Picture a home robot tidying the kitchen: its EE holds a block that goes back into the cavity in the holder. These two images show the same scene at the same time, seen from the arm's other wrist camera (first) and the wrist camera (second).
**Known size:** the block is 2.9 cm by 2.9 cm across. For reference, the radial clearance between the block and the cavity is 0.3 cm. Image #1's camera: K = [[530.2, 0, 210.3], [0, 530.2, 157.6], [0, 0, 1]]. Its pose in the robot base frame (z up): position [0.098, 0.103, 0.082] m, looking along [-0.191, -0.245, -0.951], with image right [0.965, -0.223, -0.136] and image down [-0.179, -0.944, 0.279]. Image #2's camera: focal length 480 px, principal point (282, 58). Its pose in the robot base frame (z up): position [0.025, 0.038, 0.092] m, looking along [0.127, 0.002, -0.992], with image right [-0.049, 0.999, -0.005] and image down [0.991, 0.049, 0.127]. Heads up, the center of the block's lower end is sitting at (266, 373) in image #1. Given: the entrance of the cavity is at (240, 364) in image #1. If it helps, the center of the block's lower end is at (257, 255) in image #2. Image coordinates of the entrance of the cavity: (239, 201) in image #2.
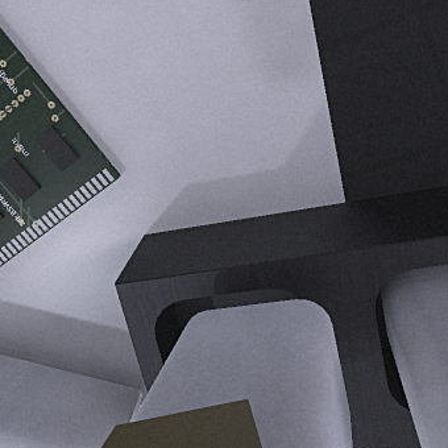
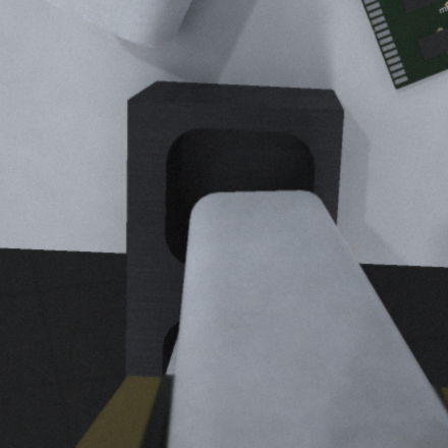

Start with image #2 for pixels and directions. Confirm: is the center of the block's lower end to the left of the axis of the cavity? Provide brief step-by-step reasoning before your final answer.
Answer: Leading end at (257, 255), cavity at (239, 201)
Gap along the axis ≈ 10.9 mm
Pushed straight in, it lands at (260, 231)
Its miss has a component of 25.6 px right
Scale that way ≈ 4.19 px/mm
Offset = 25.6 / 4.19 = 6.1 mm
Final answer: No

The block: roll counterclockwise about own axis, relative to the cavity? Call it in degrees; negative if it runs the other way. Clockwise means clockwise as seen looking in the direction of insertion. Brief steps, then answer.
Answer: Across its leading end, its midline runs from (193, 258) to (320, 252)
Matched to the cavity, that would run from (193, 257) to (320, 253)
So it's rolled about 1° counterclockwise
Final answer: 1

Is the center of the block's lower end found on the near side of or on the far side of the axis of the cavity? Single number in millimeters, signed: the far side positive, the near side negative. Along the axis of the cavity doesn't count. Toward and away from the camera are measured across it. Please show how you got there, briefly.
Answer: Image #2: leading end at (257, 255), cavity at (239, 201)
Image #1: leading end at (266, 373), cavity at (240, 364)
Let g be the gap along the axis, d the offset away from image #2's camera, and s the offset to the right in image #2
s ≈ 6.1 mm
In image #2 it looks 10.1 mm out along the axis: 0.41 g + 0.91 d - 0.06 s = 10.1
In image #1 it looks 0.9 mm out along the axis: 0.61 g - 0.16 d - 0.77 s = 0.9
Solving: g = 10.9 mm, d = 6.6 mm
Final answer: 6.6

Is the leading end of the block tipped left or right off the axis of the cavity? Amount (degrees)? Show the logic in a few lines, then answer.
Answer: Leading end at (257, 255)
30 mm back along its center line: (276, 351)
If it were straight, that would be at (246, 358)
The difference has a component of 28.3 px right
At about 6.44 px/mm, that's 28.3 / 6.44 = 4.4 mm
Its rear end leans asin(4.4 / 30) = 8° that way, so its leading end points left
Final answer: 8° left

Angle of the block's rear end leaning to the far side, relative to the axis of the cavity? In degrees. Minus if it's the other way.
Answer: -3

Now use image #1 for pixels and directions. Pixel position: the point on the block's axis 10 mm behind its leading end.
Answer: (260, 403)

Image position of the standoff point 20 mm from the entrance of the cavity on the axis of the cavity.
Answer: (231, 434)

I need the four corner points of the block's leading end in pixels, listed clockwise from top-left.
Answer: (184, 315), (323, 298), (350, 434), (213, 443)

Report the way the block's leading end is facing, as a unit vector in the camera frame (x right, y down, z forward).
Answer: [0.21, -0.14, 0.97]

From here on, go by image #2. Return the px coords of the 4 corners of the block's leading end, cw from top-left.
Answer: (194, 195), (322, 192), (317, 311), (192, 319)

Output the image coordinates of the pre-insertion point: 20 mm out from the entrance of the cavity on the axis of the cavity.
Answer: (229, 244)

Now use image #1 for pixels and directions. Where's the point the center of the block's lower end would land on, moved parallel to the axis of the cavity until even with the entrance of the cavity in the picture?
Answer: (267, 340)

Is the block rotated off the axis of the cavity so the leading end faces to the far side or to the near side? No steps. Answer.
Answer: Far side

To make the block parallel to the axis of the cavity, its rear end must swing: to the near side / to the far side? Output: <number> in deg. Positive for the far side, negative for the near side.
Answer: 8
